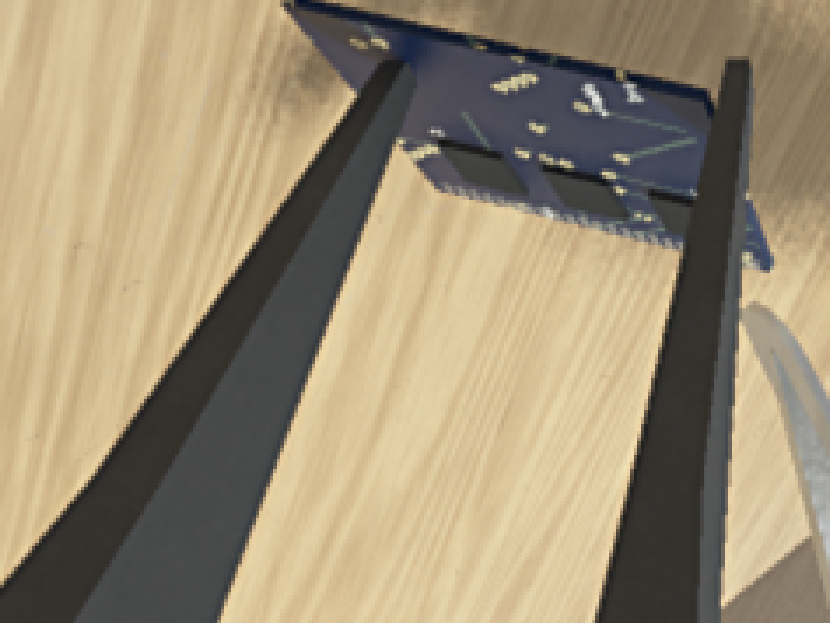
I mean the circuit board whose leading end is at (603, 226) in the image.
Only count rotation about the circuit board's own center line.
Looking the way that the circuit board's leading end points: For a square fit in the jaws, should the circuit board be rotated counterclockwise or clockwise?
Counterclockwise
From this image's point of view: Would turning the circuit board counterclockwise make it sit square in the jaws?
Yes
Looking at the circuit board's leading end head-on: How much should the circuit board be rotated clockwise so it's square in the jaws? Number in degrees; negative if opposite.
+15
